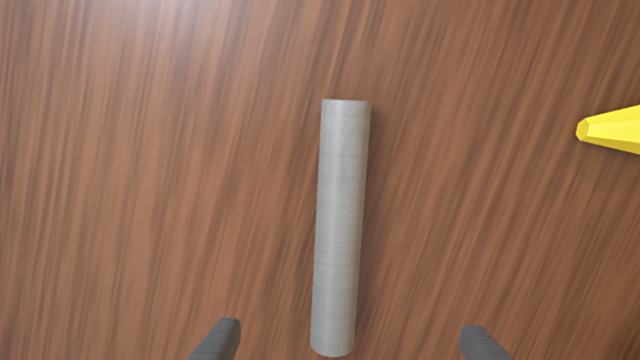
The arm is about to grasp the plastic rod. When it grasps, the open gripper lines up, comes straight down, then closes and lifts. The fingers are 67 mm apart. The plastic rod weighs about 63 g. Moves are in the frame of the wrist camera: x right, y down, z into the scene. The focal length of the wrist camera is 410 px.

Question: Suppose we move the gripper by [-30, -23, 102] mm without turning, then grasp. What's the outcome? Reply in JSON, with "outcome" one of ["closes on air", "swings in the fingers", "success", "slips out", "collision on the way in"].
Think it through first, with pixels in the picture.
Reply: Open fingertips: [221, 222] and [342, 225]
Their height above the table: 9 mm
Way in: a finger hits the plastic rod at [343, 230].
Answer: {"outcome": "collision on the way in"}

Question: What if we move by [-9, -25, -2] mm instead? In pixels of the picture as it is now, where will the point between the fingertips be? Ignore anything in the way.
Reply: [321, 252]

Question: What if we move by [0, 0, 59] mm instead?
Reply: [340, 284]
